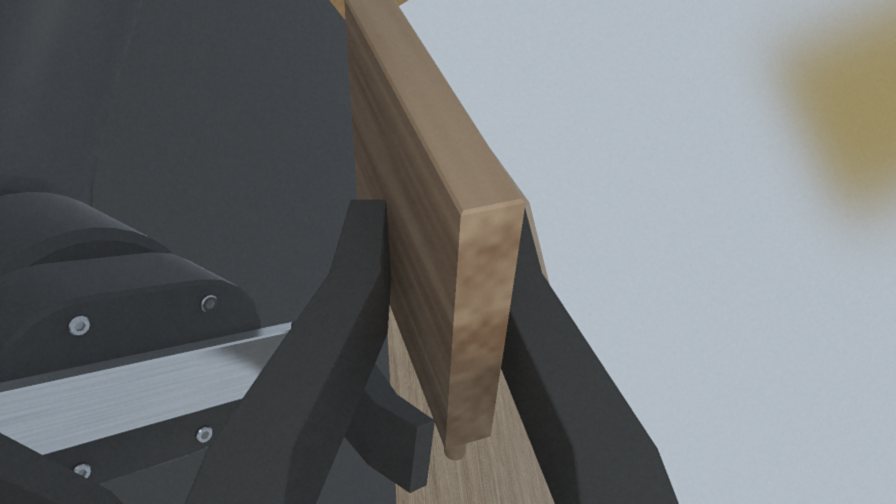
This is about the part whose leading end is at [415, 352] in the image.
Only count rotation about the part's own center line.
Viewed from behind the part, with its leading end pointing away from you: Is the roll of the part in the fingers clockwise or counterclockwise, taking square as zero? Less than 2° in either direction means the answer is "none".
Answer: Counterclockwise
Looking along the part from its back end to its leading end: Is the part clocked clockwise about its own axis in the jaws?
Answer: No
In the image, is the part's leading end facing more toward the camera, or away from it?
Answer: Away
